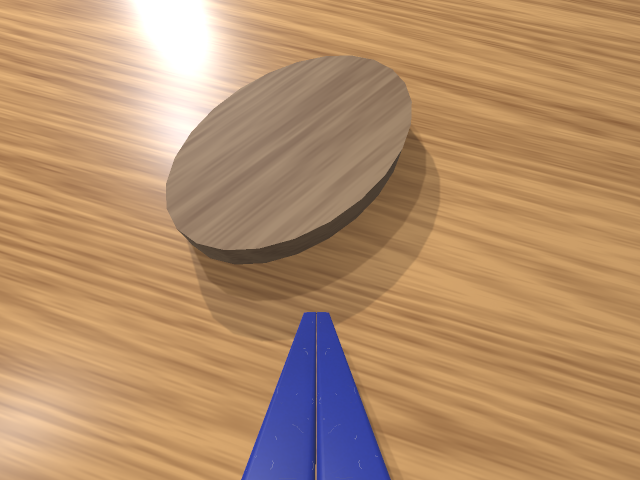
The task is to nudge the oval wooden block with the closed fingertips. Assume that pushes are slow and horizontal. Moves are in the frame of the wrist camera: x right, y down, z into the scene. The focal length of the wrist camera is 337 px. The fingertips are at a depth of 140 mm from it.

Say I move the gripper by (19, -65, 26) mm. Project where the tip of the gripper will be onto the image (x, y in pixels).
(355, 173)

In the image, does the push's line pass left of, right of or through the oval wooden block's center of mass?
Right of it

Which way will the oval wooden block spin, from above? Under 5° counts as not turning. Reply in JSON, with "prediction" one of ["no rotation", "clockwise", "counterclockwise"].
{"prediction": "counterclockwise"}
